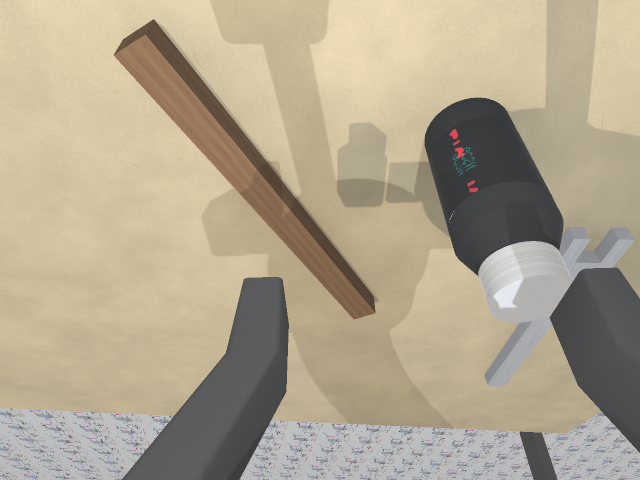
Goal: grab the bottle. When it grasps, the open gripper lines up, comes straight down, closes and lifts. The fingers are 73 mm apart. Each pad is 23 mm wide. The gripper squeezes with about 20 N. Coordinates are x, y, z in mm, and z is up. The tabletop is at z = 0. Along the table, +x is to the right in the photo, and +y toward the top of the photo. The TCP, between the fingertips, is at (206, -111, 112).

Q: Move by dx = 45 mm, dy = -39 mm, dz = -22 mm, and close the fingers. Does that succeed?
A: Yes.

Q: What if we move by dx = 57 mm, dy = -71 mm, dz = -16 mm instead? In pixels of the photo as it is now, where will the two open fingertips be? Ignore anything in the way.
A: (438, 368) and (619, 363)

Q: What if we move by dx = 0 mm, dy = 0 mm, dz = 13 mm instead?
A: (284, 346) and (582, 338)

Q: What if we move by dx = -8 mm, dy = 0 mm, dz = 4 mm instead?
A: (254, 317) and (538, 310)
